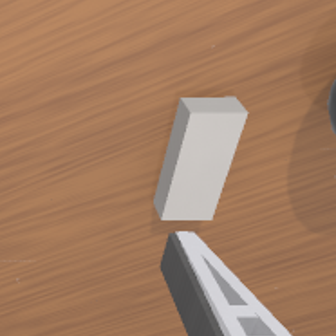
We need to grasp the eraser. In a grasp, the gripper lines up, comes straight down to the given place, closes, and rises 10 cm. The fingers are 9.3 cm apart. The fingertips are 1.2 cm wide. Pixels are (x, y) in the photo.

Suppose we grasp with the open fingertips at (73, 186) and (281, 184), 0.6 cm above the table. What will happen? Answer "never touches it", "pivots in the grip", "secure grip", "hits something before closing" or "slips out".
secure grip
